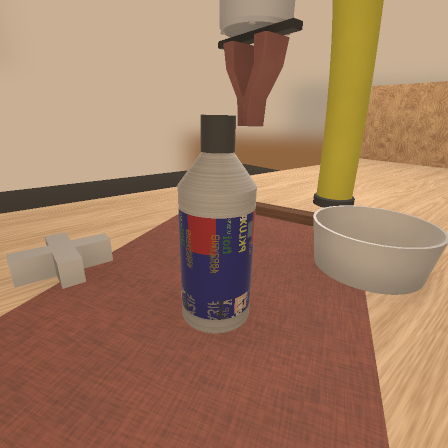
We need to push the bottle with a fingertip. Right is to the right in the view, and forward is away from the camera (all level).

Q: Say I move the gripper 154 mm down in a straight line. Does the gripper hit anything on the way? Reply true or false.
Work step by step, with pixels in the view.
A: Path of the gripper's tip: (250, 126) to (242, 273)
Height above the table: 176 mm to 22 mm
After 48 mm, a finger hits the bottle at (243, 179).
Answer: true
